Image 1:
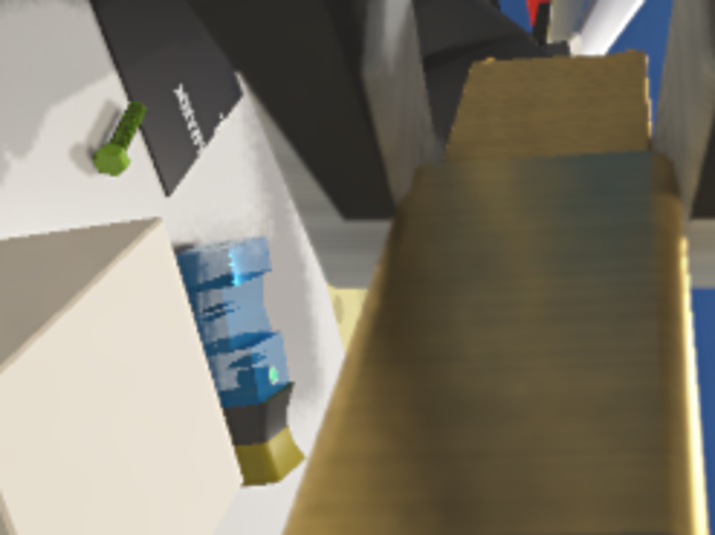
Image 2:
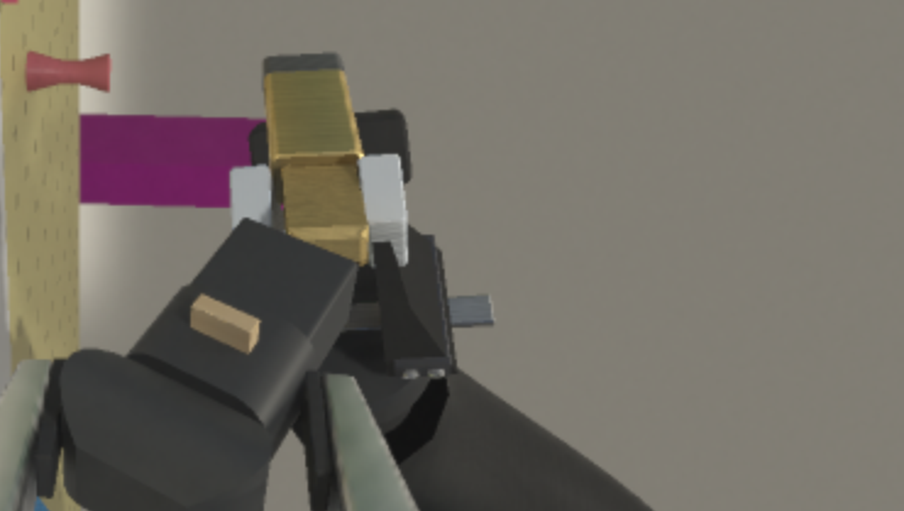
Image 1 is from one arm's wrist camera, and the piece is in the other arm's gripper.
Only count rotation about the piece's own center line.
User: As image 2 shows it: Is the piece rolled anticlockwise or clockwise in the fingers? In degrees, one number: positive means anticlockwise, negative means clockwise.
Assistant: -1
